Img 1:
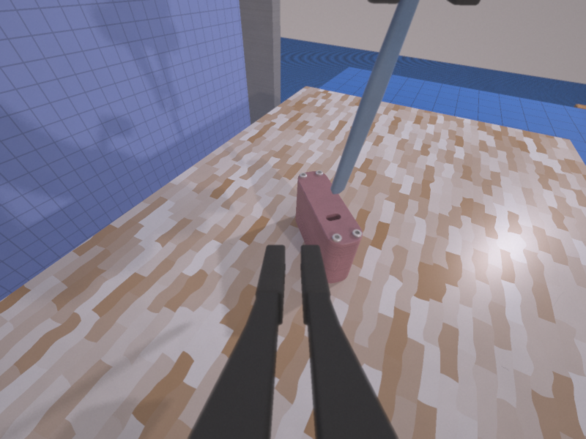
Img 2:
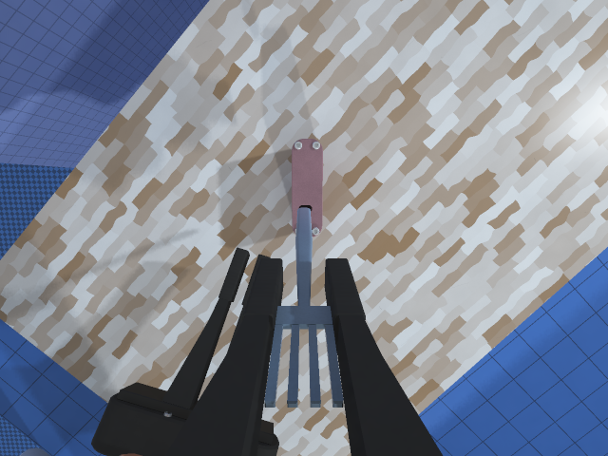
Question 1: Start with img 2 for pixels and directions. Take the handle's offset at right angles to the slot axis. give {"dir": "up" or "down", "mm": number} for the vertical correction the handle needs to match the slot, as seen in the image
{"dir": "down", "mm": 1}
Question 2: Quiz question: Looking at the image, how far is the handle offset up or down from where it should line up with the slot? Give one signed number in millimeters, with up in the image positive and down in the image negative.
+1 mm
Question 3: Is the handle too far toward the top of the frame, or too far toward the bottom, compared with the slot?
Too far toward the top
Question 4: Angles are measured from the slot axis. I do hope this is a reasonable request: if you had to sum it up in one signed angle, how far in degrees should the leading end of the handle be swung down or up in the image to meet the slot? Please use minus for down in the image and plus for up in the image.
-12°
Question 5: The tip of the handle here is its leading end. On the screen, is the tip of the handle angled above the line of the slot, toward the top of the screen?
Yes
